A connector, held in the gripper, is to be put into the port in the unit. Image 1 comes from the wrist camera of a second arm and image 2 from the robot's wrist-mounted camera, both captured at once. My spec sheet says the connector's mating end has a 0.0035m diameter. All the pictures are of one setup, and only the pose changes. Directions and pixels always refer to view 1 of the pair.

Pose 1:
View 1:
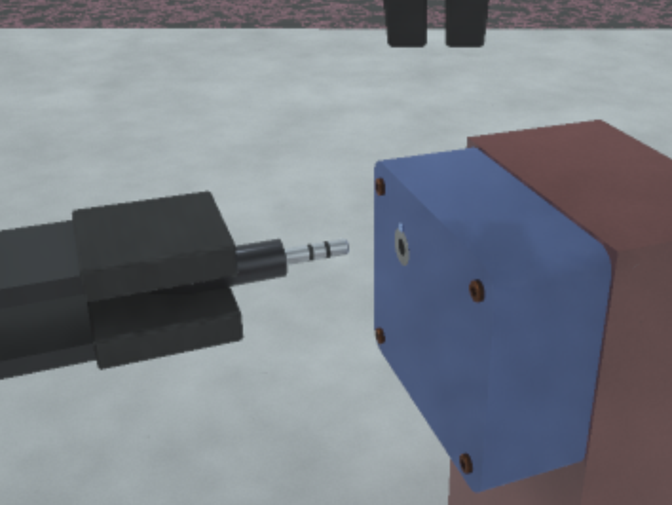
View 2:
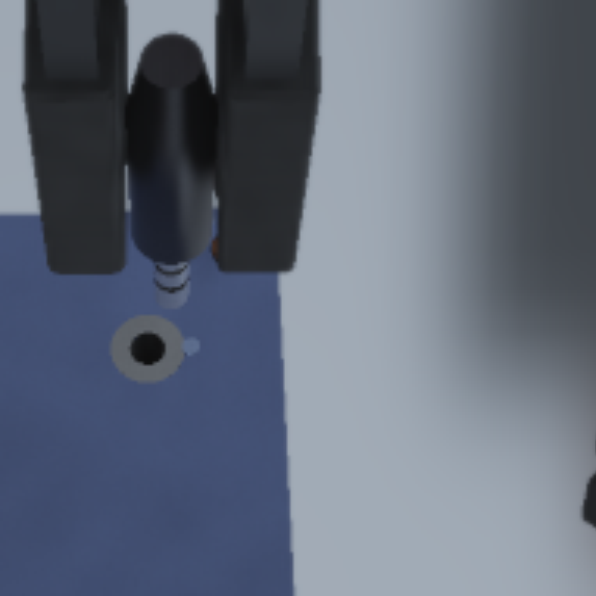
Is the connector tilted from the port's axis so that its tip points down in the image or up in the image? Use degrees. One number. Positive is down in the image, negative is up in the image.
0.0
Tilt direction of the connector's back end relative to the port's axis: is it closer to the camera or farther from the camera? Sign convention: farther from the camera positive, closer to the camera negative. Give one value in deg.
0.0
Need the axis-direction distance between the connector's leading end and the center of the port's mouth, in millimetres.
12.3

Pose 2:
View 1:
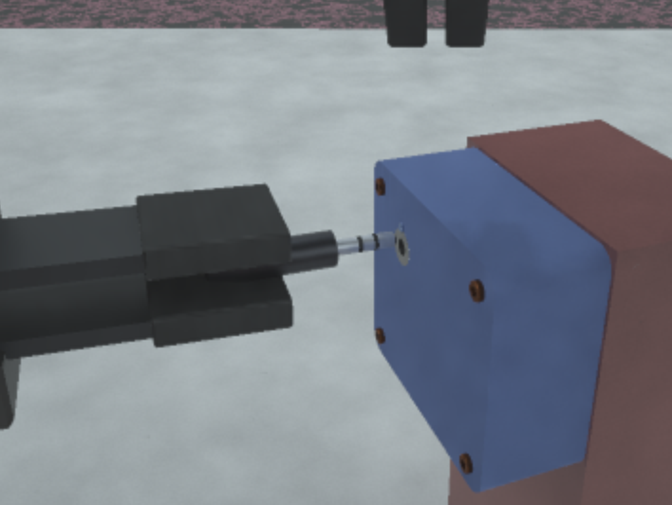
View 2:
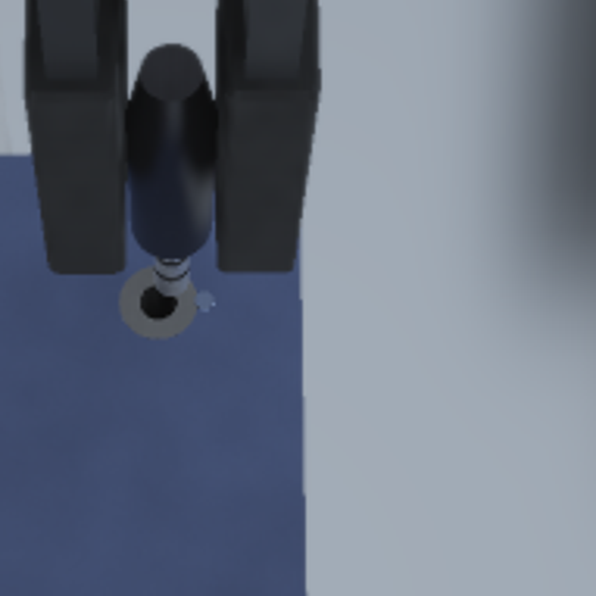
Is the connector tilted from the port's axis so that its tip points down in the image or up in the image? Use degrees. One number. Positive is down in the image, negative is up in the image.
1.0
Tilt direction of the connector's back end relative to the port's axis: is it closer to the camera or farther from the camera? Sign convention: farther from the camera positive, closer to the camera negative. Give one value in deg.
-0.7
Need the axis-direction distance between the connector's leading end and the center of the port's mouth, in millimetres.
1.0

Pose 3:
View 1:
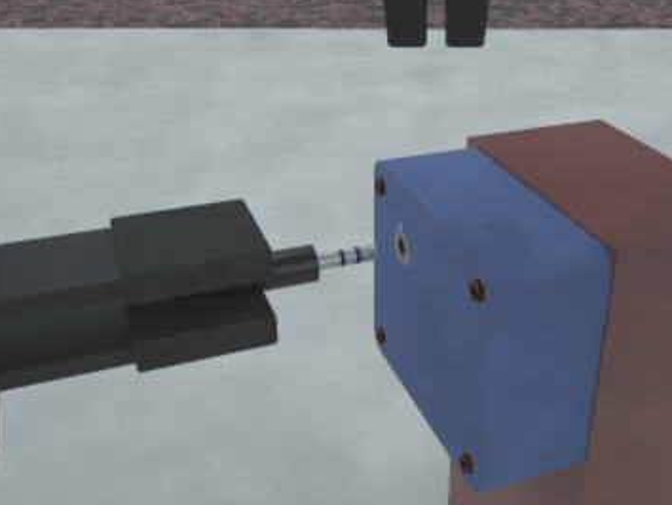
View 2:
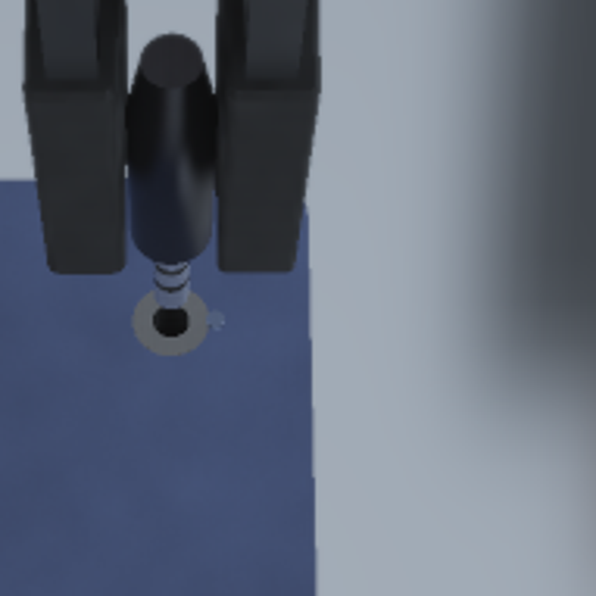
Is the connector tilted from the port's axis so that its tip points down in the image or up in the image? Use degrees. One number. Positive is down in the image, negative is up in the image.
0.0
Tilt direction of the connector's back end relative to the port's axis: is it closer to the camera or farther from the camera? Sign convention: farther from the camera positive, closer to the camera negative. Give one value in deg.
0.0
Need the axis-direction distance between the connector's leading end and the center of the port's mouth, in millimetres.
5.6

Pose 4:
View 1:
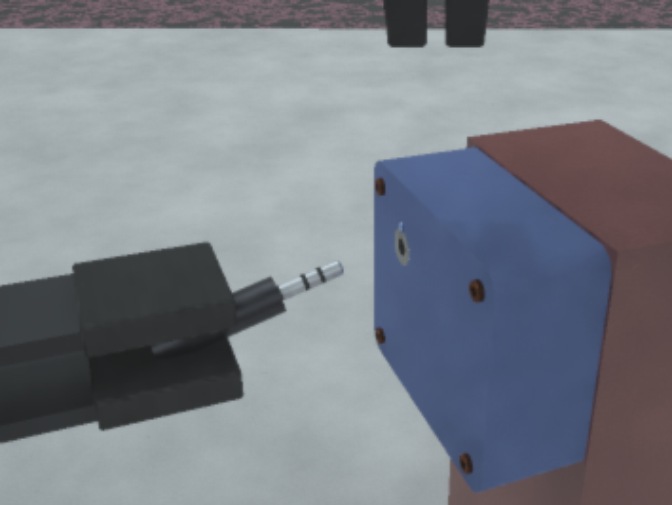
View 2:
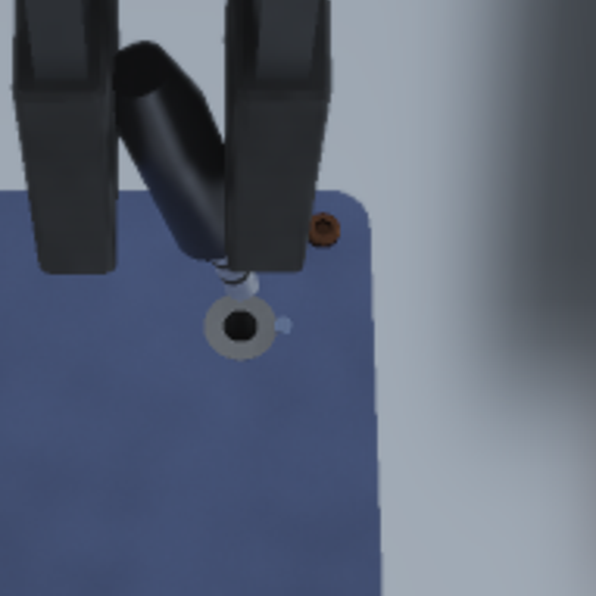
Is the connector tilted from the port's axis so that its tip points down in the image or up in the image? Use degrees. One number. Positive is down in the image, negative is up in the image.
-13.2
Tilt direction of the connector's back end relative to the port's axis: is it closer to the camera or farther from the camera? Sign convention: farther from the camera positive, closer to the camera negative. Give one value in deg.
6.2
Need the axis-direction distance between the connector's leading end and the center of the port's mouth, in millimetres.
14.6
